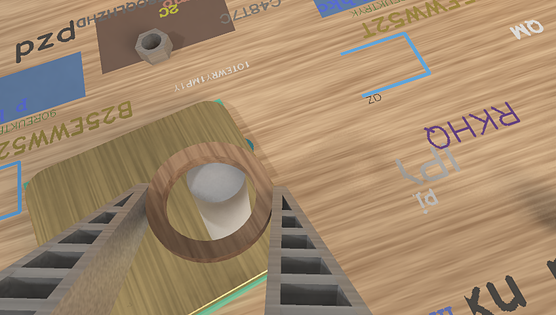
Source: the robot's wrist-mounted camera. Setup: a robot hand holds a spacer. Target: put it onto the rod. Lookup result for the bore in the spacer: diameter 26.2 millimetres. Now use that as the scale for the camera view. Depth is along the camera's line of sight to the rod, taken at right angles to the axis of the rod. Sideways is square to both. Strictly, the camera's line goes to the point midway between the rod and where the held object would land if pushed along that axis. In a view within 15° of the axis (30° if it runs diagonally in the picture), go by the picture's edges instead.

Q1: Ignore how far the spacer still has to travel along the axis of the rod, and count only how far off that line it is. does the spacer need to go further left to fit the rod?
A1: no
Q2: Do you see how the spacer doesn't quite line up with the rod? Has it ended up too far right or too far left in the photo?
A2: It's ended up too far left.
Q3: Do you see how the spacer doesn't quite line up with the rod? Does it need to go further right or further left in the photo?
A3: It needs to go further right.
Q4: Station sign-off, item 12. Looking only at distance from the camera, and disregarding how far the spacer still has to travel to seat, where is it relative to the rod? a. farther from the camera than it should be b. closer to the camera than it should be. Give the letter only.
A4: b
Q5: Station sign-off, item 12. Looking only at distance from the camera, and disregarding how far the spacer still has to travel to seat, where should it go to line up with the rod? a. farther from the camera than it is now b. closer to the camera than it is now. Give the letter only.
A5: a
